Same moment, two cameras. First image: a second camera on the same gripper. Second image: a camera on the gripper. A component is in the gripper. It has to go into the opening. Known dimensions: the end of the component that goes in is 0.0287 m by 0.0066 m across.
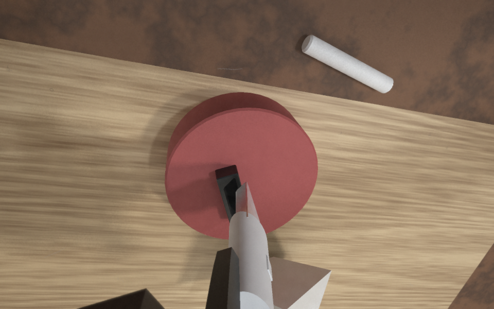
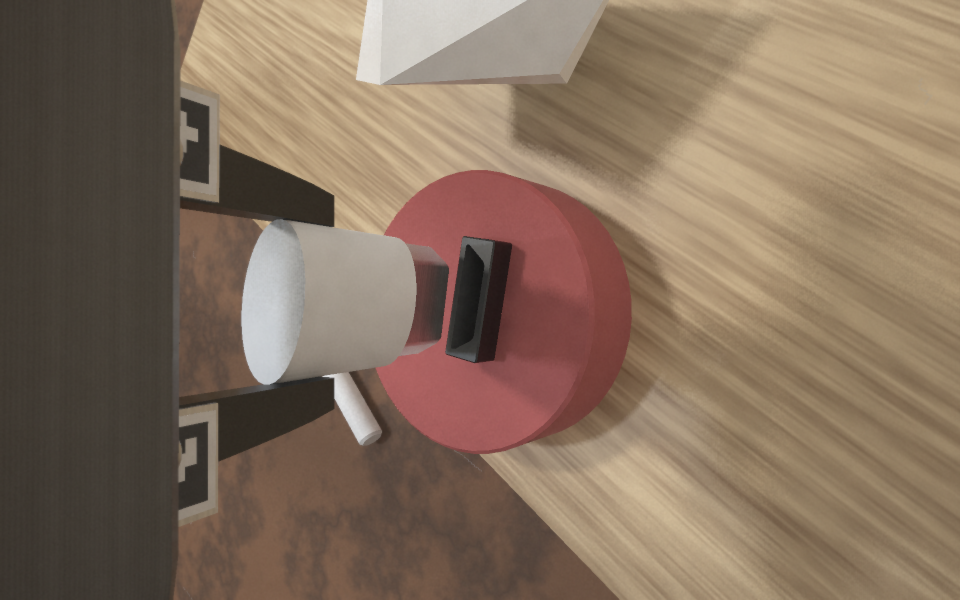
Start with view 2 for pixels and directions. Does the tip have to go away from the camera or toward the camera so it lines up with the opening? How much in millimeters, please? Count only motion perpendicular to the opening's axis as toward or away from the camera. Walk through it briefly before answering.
View 2: tip at (435, 301), opening at (468, 299)
View 1: tip at (247, 204), opening at (234, 202)
Let g be the gap along the axis, d the offset away from view 2's camera, and s the offset downward in view 2
s ≈ 0.7 mm
In view 2 it looks 8.9 mm out along the axis: 0.6 g + 0.8 d = 8.9
In view 1 it looks 2.2 mm out along the axis: 0.61 g - 0.18 d - 0.77 s = 2.2
Solving: g = 6.4 mm, d = 6.4 mm
Final answer: Toward, 6.4 mm

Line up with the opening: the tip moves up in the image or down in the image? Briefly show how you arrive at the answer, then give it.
Tip at (435, 301), opening at (468, 299)
Gap along the axis ≈ 6.5 mm
Pushed straight in, it lands at (450, 301)
Its miss has a component of 2.7 px down in the image
Scale that way ≈ 3.68 px/mm
Offset = 2.7 / 3.68 = 0.7 mm
Final answer: Up

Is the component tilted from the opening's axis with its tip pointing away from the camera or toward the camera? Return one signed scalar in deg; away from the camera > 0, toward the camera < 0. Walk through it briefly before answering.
Tip at (435, 301)
50 mm back along its center line: (304, 302)
If it were straight, that would be at (276, 301)
The difference has a component of 25.4 px toward the camera
At about 3.21 px/mm, that's 25.4 / 3.21 = 7.9 mm
Its back end leans asin(7.9 / 50) = 9° that way, so its tip points away from the camera
Final answer: 9

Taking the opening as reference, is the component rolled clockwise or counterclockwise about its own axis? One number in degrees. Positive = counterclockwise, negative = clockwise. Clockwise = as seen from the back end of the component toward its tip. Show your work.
Across its tip, its midline runs from (429, 350) to (440, 252)
Matched to the opening, that would run from (427, 350) to (443, 252)
So it's rolled about 3° counterclockwise
Final answer: 3
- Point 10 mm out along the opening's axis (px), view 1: (237, 215)
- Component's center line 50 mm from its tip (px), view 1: (250, 296)
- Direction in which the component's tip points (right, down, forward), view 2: [0.44, 0.01, 0.90]
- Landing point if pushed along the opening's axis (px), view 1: (245, 196)
